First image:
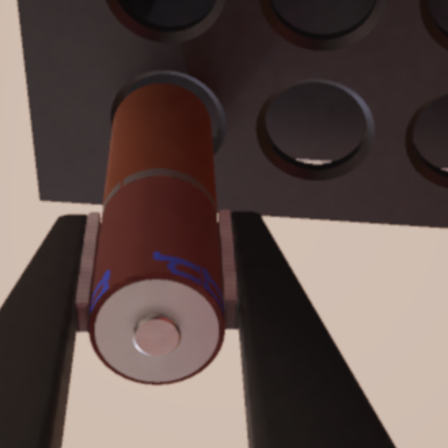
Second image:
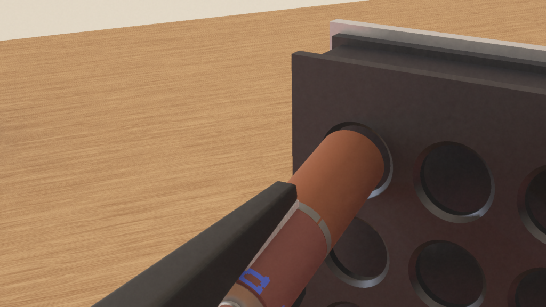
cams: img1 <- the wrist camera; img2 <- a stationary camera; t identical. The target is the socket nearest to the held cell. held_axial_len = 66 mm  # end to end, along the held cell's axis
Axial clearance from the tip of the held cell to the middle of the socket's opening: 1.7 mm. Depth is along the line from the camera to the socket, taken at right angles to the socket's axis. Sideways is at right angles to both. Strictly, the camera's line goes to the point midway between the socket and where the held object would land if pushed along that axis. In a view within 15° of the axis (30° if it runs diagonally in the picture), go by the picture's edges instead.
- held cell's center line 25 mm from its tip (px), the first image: (160, 191)
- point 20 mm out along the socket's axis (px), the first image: (149, 181)
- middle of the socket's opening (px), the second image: (355, 160)
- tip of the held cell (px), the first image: (162, 128)
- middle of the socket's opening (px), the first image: (168, 122)
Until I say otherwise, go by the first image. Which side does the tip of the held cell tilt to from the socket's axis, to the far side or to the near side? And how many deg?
9° to the far side
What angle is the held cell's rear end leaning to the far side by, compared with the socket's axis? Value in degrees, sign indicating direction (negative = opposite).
-9
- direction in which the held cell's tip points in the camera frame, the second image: [0.45, -0.48, 0.75]
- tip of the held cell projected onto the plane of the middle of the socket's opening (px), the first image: (163, 123)
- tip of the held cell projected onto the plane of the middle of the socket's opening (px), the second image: (355, 157)
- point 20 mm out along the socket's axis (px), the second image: (317, 187)
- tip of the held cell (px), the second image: (351, 160)
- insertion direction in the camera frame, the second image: [0.55, -0.32, 0.77]
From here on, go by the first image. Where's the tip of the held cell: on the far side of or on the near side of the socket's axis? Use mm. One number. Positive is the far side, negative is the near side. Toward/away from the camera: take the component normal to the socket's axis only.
0
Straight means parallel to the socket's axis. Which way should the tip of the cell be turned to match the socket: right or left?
Right
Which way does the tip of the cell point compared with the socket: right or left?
Left
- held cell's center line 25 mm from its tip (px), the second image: (312, 210)
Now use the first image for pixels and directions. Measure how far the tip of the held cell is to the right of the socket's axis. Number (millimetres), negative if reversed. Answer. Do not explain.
-1
